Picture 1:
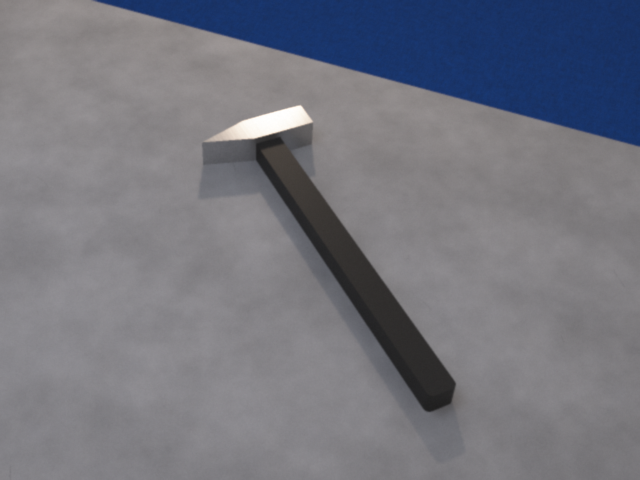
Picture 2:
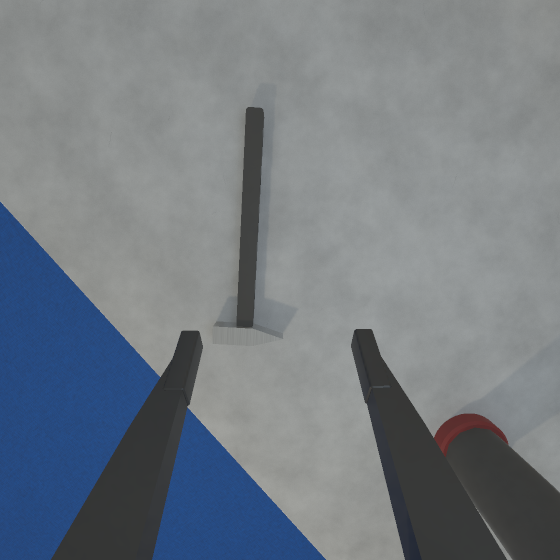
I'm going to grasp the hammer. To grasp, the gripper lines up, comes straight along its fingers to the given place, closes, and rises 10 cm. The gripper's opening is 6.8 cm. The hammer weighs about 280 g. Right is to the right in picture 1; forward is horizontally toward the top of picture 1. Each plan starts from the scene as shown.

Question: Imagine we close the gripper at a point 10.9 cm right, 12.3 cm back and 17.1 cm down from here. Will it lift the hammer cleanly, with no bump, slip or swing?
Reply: No.

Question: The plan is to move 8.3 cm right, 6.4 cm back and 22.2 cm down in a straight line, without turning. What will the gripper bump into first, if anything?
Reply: Nothing

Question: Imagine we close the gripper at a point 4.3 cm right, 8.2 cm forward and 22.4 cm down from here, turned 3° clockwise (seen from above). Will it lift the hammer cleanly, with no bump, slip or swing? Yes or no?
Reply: No

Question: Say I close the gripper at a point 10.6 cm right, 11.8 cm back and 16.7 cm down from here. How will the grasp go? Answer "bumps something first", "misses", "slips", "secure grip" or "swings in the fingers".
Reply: misses

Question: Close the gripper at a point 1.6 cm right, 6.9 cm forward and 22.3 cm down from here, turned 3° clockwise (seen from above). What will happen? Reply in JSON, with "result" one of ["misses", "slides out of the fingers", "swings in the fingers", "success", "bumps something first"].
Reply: {"result": "success"}

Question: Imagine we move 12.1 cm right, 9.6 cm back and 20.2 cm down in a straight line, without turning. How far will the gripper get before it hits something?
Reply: All the way
